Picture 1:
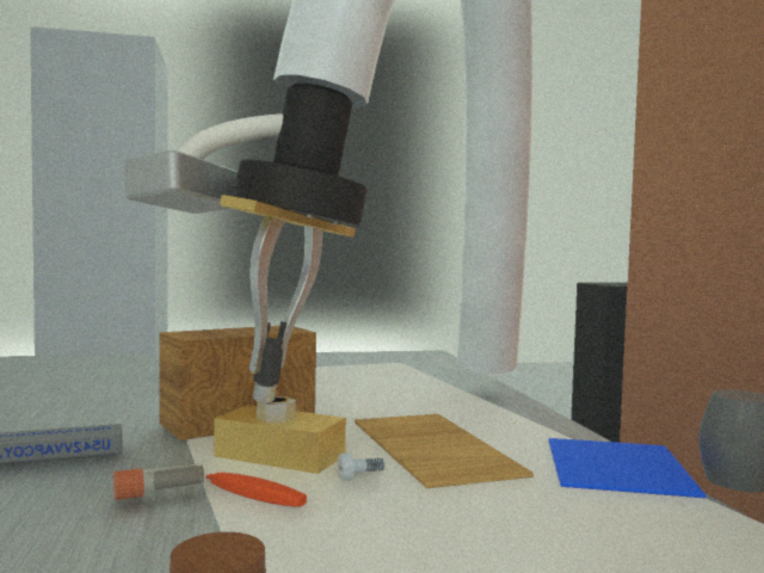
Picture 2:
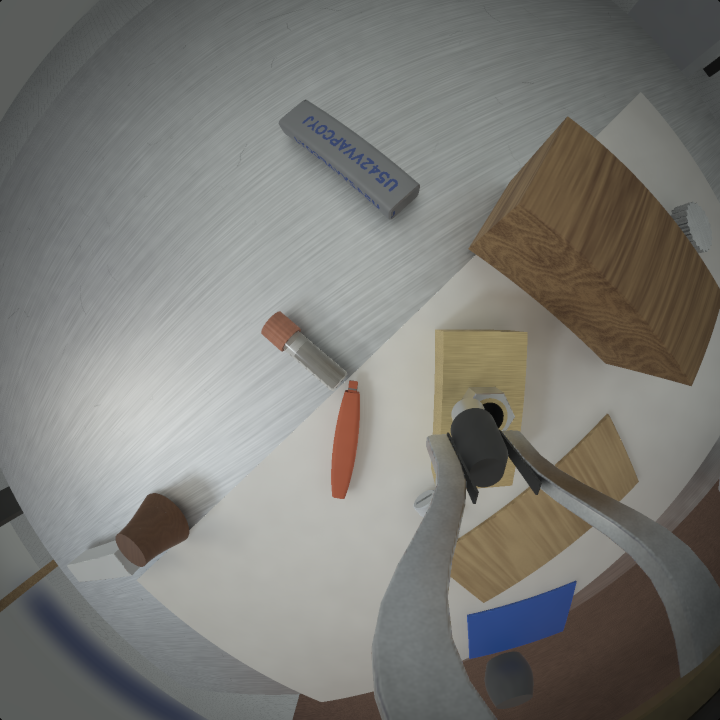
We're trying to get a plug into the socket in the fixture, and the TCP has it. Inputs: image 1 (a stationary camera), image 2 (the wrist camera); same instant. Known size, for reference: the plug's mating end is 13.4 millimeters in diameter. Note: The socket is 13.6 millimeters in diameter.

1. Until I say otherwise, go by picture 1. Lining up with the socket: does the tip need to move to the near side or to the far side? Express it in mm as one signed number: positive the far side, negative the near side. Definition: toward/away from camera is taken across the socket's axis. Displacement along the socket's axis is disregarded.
6.3

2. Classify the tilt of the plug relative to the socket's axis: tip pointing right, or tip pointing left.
Left

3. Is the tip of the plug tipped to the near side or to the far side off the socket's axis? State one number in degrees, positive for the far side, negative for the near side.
9

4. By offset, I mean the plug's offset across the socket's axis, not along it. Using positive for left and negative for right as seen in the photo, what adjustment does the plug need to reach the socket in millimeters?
-8.1 mm

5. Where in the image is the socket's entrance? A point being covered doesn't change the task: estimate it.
(276, 399)

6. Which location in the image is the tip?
(263, 400)

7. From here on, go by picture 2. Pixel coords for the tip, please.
(467, 411)

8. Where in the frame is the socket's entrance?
(488, 418)

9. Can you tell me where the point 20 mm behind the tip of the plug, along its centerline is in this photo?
(475, 437)

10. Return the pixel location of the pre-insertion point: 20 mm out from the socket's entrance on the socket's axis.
(504, 435)

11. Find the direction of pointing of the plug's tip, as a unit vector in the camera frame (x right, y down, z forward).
[0.16, -0.30, 0.94]

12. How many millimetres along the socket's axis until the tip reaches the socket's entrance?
1.0 mm

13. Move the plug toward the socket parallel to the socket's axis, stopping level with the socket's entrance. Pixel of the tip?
(466, 410)

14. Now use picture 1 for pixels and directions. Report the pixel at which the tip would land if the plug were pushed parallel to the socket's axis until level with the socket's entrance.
(263, 402)

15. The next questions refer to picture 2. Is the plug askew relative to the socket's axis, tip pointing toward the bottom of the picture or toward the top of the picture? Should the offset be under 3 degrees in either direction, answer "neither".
Up
